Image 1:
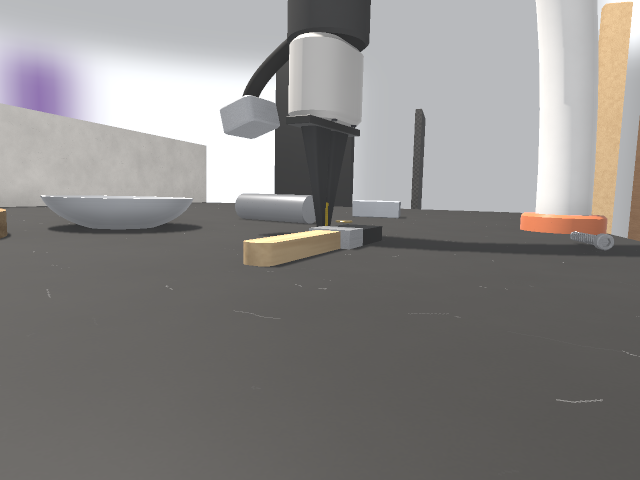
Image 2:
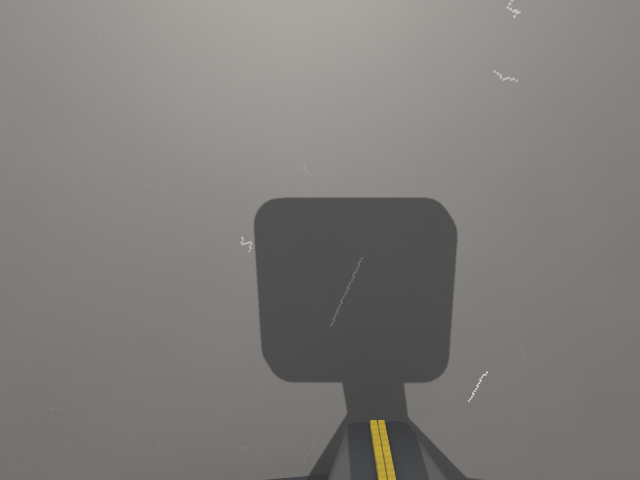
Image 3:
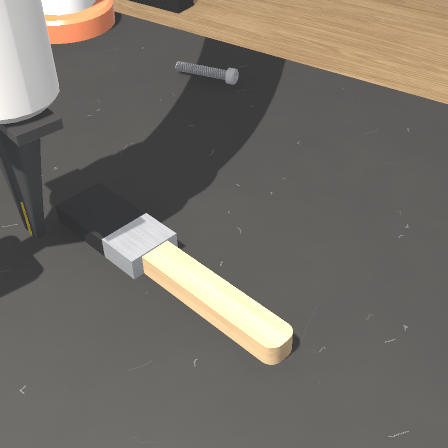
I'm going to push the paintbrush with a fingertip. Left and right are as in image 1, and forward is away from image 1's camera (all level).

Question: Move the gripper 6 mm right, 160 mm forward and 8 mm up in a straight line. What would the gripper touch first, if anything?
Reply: Nothing
